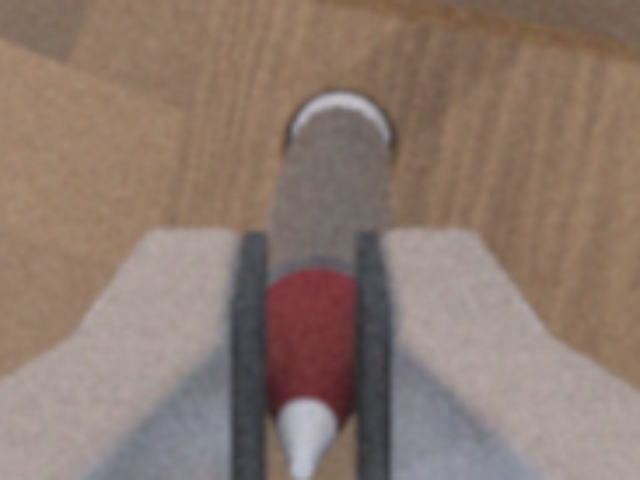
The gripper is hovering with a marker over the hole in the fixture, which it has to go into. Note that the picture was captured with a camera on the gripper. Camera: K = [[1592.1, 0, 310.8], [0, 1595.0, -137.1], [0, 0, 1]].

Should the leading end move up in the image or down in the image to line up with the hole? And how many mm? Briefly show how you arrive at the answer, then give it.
Leading end at (340, 140), hole at (339, 148)
Gap along the axis ≈ 1.7 mm
Pushed straight in, it lands at (340, 139)
Its miss has a component of 9.3 px up in the image
Scale that way ≈ 6.03 px/mm
Offset = 9.3 / 6.03 = 1.5 mm
Answer: down, 1.5 mm
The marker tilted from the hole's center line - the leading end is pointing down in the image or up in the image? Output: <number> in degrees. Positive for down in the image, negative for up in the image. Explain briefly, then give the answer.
Leading end at (340, 140)
50 mm back along its center line: (333, 203)
If it were straight, that would be at (347, 206)
The difference has a component of 2.4 px up in the image
At about 7.5 px/mm, that's 2.4 / 7.5 = 0.3 mm
Its rear end leans asin(0.3 / 50) = 0° that way
Answer: 0
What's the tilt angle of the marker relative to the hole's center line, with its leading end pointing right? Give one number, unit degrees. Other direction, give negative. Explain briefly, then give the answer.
Leading end at (340, 140)
50 mm back along its center line: (333, 203)
If it were straight, that would be at (347, 206)
The difference has a component of 14.3 px left
At about 7.48 px/mm, that's 14.3 / 7.48 = 1.9 mm
Its rear end leans asin(1.9 / 50) = 2° that way, so its leading end points right
Answer: +2
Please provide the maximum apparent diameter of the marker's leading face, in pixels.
84 px
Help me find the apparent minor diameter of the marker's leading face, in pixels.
83 px
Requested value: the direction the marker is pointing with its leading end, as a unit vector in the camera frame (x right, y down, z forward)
[0.04, 0.01, 1.00]
